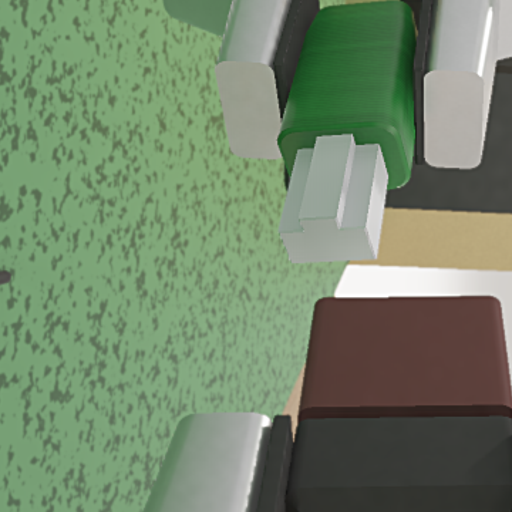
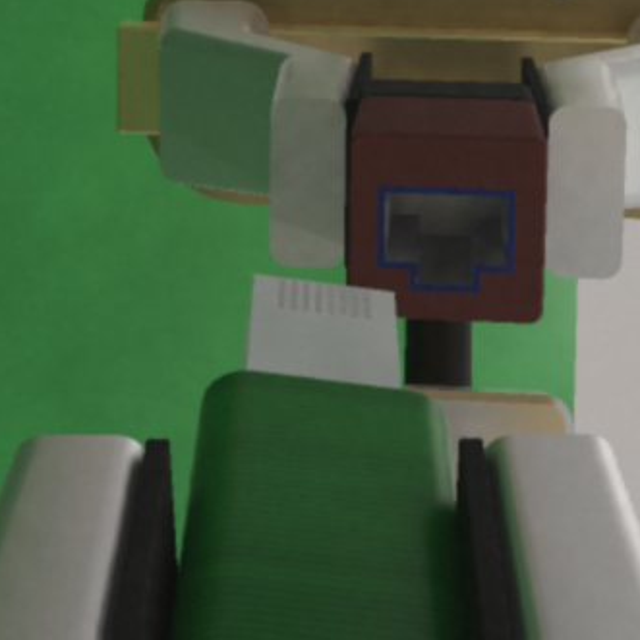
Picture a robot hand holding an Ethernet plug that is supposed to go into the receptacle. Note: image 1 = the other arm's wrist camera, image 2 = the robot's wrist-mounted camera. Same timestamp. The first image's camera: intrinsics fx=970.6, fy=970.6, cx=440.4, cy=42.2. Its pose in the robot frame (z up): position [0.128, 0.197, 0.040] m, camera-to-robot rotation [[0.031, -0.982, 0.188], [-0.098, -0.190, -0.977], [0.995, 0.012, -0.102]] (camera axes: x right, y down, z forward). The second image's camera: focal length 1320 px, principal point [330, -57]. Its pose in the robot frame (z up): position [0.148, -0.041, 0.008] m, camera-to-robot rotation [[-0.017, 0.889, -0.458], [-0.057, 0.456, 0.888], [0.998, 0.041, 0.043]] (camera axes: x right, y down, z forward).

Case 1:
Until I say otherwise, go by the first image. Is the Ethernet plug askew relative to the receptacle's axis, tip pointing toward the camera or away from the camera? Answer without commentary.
Away
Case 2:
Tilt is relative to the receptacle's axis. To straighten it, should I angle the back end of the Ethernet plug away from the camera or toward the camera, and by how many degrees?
Away from the camera, 17 degrees
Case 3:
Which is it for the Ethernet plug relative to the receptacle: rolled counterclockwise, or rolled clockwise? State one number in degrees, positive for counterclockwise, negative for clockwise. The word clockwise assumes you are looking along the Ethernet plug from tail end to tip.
-9
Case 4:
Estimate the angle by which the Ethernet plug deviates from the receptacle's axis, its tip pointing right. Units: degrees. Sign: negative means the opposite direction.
-3
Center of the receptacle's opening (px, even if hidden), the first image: [408, 365]
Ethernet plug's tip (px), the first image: [327, 246]
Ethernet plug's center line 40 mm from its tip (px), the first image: [365, 48]
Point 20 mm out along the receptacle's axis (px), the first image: [409, 256]
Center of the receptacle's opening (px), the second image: [445, 229]
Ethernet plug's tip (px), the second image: [318, 313]
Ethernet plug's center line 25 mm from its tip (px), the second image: [315, 560]
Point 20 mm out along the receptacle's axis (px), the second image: [446, 307]
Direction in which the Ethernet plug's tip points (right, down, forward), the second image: [0.00, -0.39, 0.92]
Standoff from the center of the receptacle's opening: 22 mm
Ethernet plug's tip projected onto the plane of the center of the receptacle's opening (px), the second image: [339, 226]
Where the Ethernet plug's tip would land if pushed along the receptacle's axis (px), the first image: [310, 365]
